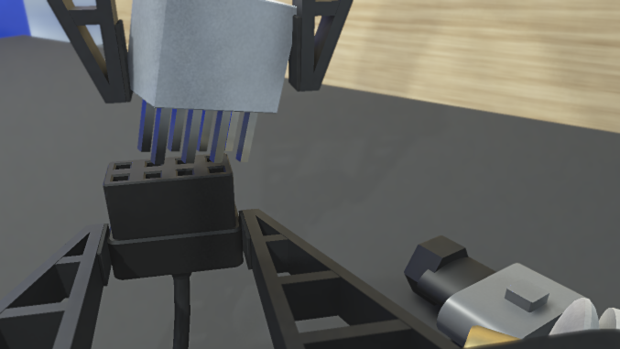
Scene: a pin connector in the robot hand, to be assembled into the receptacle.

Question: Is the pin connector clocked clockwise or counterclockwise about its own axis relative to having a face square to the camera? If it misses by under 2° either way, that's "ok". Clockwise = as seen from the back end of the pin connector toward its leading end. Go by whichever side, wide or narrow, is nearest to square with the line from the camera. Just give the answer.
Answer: counterclockwise
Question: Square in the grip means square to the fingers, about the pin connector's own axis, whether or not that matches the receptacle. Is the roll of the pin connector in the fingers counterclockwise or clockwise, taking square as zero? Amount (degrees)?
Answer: counterclockwise, 25°
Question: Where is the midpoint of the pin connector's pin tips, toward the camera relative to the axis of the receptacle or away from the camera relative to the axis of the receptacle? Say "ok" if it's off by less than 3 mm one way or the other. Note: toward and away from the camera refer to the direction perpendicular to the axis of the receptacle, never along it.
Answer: ok
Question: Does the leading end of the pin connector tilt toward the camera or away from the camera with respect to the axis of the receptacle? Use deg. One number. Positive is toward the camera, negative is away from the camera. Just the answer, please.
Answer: 0
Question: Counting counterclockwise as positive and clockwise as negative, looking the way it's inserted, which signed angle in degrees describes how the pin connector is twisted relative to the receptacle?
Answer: 25°
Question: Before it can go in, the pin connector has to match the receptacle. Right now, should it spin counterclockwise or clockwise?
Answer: clockwise
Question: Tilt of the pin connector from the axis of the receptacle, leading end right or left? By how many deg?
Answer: left, 13°
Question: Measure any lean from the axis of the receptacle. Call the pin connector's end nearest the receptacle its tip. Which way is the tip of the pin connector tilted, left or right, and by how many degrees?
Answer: Left, 13 degrees
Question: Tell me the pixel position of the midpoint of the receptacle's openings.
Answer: (168, 167)
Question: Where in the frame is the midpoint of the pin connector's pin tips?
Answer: (194, 155)
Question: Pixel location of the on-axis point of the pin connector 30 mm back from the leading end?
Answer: (213, 33)
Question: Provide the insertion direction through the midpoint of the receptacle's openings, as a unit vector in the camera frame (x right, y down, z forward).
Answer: [0.02, 0.88, 0.47]
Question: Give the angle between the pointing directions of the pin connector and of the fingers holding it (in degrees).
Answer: 13°
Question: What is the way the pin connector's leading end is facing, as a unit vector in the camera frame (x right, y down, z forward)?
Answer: [-0.21, 0.88, 0.42]
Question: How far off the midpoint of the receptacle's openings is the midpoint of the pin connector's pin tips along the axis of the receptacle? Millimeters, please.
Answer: 3.4 mm
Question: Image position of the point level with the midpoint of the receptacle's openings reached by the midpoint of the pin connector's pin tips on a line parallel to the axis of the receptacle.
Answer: (195, 168)
